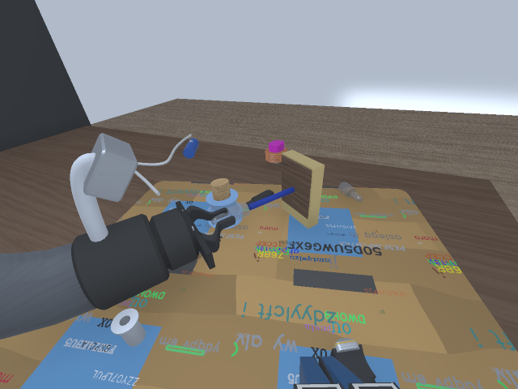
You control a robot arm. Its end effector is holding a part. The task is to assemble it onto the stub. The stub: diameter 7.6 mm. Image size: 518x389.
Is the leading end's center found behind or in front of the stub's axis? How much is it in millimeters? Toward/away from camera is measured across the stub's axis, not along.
Unclear from this view: somewhere between 2.0 mm in front and 12.0 mm behind. A closer look or another angle would help.
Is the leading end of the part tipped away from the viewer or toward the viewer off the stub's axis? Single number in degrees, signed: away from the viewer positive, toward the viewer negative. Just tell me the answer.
0
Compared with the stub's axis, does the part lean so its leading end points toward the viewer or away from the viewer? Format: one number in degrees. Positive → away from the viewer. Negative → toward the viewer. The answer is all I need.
0
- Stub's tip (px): [249, 207]
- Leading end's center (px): [246, 208]
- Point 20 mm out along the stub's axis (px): [234, 213]
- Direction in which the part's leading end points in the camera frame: [0.84, -0.33, 0.42]
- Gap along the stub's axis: 3.6 mm
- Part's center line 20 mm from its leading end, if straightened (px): [232, 214]
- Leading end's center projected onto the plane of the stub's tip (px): [249, 207]
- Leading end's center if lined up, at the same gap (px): [246, 208]
